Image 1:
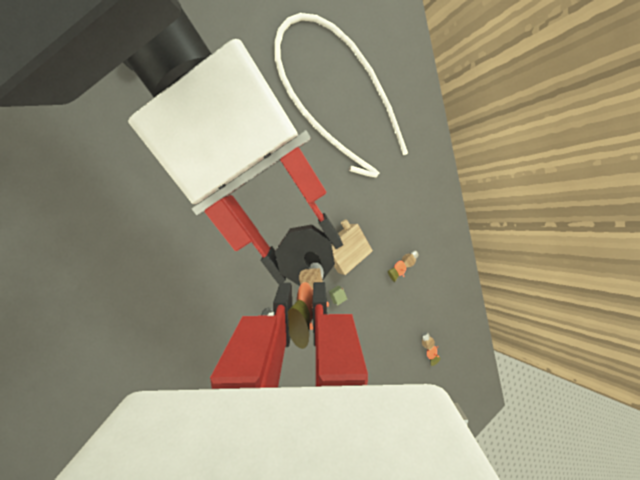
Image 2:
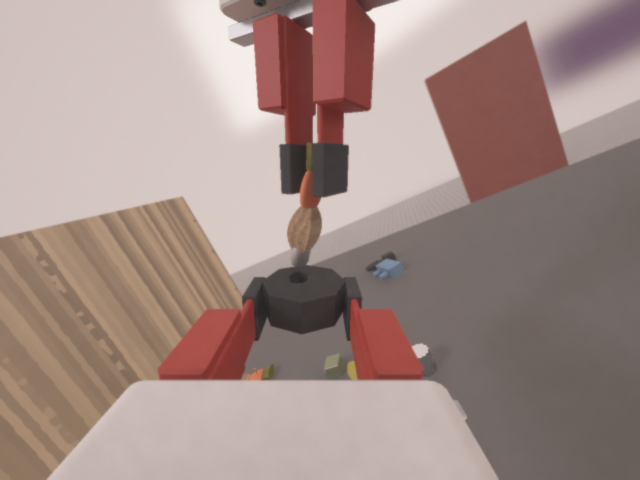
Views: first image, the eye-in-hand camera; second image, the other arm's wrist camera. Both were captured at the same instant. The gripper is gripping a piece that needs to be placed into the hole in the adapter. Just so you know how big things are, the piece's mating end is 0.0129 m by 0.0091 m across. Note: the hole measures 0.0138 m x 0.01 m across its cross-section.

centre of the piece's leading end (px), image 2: (299, 263)
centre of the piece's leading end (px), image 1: (316, 270)
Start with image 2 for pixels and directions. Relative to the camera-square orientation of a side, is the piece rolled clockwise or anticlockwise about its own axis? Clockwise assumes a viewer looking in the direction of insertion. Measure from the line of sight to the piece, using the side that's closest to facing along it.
clockwise
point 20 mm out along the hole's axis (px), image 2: (297, 239)
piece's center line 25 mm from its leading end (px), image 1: (310, 289)
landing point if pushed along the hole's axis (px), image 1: (316, 267)
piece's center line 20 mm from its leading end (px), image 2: (305, 227)
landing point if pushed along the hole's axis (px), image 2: (299, 272)
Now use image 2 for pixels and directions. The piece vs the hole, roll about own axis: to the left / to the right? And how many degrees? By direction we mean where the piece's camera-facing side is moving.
22.3° left
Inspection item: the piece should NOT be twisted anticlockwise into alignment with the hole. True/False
False
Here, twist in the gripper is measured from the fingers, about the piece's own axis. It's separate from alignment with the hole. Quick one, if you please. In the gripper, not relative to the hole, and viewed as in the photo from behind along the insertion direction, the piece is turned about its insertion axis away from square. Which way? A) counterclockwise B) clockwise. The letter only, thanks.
A
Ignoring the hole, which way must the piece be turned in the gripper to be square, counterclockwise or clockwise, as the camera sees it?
It must be turned clockwise in the gripper.
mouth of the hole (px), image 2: (298, 276)
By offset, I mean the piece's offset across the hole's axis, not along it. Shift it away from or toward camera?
Toward
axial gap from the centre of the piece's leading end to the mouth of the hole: 0.53 cm
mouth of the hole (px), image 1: (312, 260)
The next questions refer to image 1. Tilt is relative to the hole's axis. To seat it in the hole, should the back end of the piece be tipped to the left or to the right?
right
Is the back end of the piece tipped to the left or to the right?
left
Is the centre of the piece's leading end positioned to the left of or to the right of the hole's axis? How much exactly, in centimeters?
0.30 cm right
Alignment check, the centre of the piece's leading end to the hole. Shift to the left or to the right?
left
